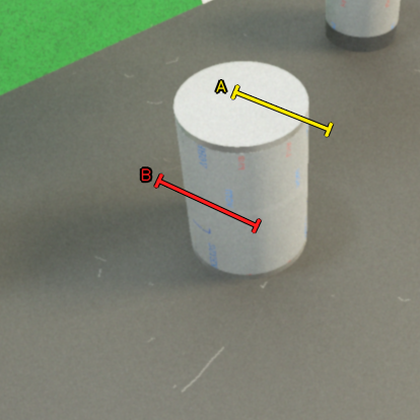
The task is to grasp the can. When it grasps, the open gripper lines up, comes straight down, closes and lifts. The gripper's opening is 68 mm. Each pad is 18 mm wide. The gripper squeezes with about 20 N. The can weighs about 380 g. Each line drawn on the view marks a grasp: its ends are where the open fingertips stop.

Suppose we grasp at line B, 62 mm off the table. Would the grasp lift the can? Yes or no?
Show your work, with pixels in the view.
Open fingertips: (158, 180) and (256, 225)
Way in: clear.
The fingers overlap it by 48 mm from their tips.
They meet a corner or a slope.
That's too steep for friction to hold.
Answer: No
